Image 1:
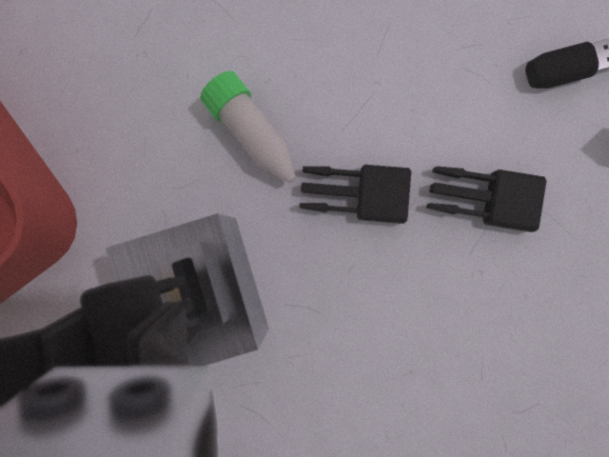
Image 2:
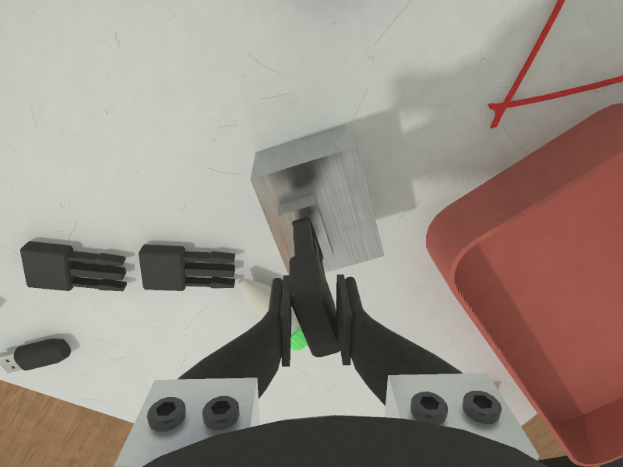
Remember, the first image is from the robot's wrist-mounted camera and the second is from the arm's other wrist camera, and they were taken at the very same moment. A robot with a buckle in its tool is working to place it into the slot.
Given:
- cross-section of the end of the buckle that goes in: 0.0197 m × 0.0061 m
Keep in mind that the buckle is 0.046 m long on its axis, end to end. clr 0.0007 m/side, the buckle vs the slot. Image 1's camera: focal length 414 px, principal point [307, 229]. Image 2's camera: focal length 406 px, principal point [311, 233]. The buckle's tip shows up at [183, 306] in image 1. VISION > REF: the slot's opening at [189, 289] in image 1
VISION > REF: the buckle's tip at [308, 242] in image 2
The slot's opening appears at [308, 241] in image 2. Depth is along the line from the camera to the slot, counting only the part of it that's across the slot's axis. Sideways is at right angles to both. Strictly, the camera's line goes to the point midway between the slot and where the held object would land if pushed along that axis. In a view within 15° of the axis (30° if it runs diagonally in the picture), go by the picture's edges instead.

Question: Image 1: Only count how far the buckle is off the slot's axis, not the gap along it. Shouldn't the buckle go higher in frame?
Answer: Yes
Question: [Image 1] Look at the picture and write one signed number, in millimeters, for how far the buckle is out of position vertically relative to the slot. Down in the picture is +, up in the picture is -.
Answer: +4.1 mm
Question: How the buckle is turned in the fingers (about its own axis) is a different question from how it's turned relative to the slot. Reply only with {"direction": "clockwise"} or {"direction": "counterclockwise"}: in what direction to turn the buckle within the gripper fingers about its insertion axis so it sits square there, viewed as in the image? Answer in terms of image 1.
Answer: {"direction": "clockwise"}
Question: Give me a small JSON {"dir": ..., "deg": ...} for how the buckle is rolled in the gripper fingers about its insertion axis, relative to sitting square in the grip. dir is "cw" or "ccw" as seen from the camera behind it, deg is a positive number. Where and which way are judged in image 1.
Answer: {"dir": "ccw", "deg": 16.8}
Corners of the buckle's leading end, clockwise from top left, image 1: [166, 282], [184, 276], [200, 330], [182, 336]
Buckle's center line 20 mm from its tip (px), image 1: [159, 318]
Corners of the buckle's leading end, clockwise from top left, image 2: [292, 224], [308, 220], [322, 259], [307, 263]
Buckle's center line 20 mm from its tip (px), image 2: [311, 273]
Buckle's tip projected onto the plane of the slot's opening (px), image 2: [306, 231]
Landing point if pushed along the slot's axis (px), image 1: [191, 302]
